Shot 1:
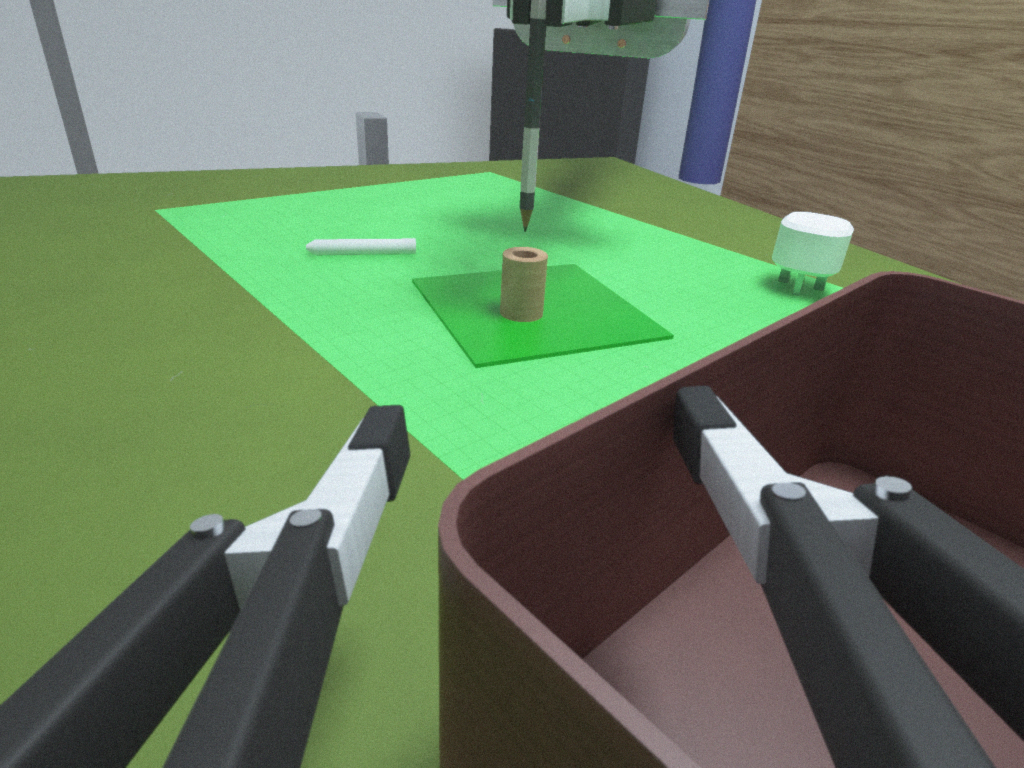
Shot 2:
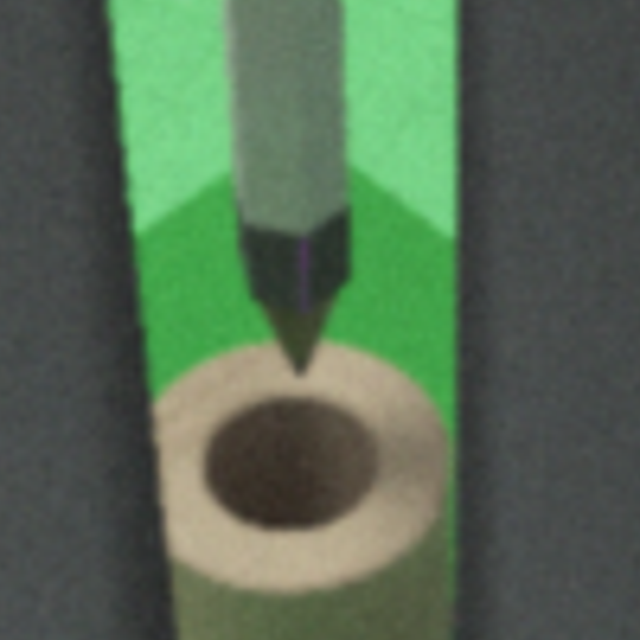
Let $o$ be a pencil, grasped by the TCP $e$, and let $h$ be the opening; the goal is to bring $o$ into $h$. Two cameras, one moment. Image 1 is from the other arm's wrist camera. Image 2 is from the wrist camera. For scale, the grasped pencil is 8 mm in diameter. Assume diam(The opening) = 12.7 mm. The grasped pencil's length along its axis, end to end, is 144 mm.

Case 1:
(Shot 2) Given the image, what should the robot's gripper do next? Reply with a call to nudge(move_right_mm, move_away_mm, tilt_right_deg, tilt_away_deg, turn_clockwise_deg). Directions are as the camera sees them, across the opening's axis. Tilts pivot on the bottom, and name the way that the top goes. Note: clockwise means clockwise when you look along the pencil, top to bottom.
nudge(-1.0, 0.3, 0, 0, 0)
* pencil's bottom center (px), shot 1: (525, 231)
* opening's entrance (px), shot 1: (525, 253)
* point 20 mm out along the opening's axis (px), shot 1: (527, 215)
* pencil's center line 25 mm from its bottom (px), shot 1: (528, 181)
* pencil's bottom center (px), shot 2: (300, 373)
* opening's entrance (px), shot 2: (291, 459)
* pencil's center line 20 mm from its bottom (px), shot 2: (291, 195)
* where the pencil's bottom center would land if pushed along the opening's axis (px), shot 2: (305, 462)
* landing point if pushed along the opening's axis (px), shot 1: (523, 253)
